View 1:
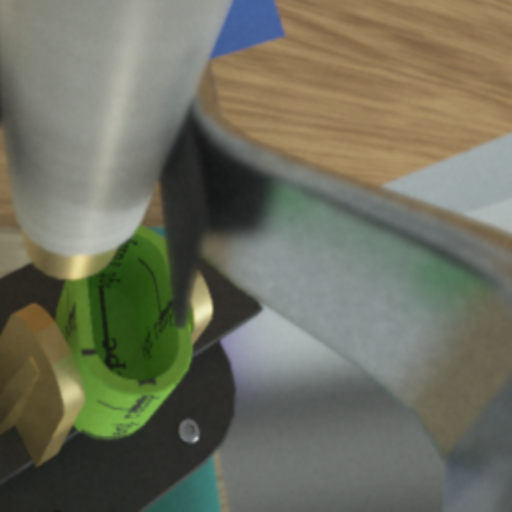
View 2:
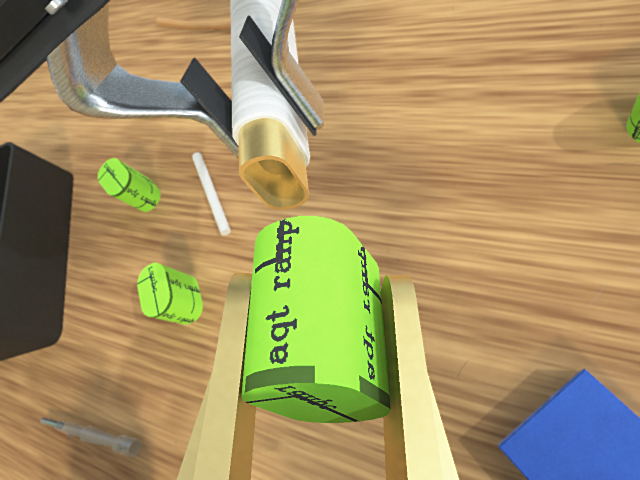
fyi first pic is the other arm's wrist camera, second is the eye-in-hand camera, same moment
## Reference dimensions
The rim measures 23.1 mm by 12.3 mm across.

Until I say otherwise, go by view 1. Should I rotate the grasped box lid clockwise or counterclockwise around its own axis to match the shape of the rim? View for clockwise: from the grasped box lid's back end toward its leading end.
Clockwise

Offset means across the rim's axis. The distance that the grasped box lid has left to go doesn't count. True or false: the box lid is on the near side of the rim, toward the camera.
True

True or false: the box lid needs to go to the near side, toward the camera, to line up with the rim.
False

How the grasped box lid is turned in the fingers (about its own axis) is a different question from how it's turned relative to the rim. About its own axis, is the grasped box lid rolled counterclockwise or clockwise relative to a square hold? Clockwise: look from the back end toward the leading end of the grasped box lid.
Counterclockwise

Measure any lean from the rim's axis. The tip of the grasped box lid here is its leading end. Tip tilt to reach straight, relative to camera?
7° toward the camera.

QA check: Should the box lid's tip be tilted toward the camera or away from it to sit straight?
The tip should be tilted 7° toward the camera.
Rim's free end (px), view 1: [63, 193]
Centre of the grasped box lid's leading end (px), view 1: [131, 301]
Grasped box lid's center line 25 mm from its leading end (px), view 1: [105, 352]
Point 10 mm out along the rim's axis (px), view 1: [58, 223]
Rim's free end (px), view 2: [275, 185]
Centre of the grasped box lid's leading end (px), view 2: [320, 257]
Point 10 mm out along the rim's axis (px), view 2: [278, 219]
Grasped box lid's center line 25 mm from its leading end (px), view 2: [320, 389]
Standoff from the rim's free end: 27 mm
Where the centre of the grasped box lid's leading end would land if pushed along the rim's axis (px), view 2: [307, 150]
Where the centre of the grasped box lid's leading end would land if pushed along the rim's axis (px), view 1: [162, 240]

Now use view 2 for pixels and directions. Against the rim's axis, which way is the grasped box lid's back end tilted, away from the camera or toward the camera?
Toward
